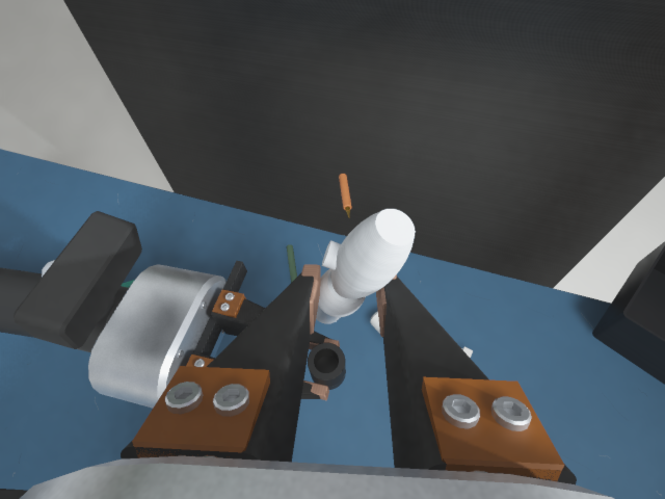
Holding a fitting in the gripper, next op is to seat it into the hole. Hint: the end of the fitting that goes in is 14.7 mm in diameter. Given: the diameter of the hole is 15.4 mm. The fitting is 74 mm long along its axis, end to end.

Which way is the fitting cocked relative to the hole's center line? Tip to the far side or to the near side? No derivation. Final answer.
Far side

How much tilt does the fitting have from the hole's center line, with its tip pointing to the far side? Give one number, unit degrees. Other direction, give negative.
10

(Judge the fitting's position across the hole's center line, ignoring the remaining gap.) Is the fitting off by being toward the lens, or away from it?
Away from the lens, 1 mm.

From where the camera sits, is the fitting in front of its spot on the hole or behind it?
behind

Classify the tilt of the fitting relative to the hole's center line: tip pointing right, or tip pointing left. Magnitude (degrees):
Left, 17°

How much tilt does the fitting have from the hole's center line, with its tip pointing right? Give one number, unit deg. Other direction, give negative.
-17

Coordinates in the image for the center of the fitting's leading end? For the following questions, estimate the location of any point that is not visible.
[326, 308]

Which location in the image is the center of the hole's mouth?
[326, 360]

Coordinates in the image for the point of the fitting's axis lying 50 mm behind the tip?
[365, 262]

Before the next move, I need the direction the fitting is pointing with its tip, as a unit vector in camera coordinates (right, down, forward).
[-0.28, 0.43, 0.86]

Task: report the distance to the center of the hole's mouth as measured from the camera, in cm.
22.8 cm

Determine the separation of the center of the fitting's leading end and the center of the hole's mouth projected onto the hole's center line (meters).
0.069 m

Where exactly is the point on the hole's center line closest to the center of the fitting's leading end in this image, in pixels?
[317, 313]

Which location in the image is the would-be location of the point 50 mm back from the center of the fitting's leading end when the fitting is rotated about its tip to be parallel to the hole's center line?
[317, 244]

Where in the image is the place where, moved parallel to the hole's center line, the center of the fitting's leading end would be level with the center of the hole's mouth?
[332, 357]

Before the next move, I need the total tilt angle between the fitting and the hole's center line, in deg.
20°
